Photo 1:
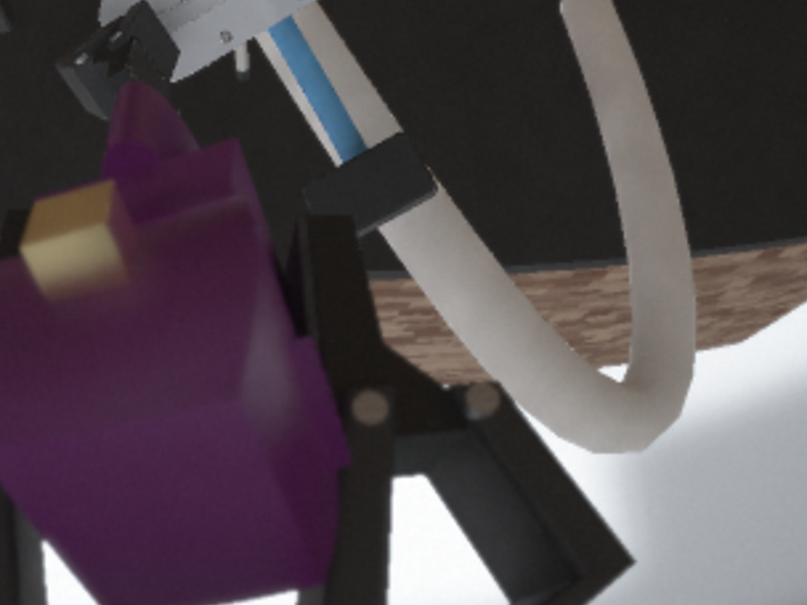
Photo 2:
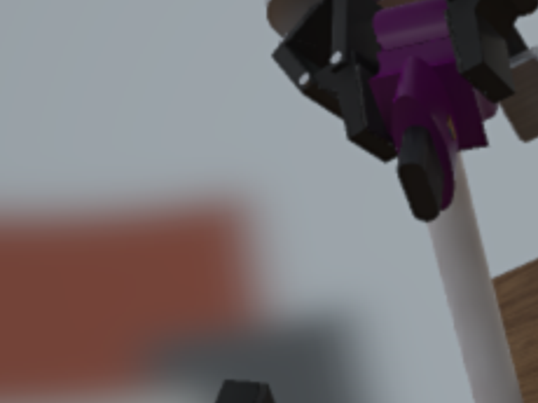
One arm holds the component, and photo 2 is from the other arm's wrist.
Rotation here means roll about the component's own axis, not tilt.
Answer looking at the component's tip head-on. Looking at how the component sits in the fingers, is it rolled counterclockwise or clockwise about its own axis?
clockwise
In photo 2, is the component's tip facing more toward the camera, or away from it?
toward
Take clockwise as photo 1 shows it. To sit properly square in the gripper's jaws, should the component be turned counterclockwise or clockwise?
clockwise
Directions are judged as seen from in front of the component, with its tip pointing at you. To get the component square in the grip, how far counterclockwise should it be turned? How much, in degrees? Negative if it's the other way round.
20
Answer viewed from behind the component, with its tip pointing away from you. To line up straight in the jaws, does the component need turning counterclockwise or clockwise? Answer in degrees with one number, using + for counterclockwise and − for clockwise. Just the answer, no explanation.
-20
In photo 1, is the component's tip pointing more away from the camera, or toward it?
away
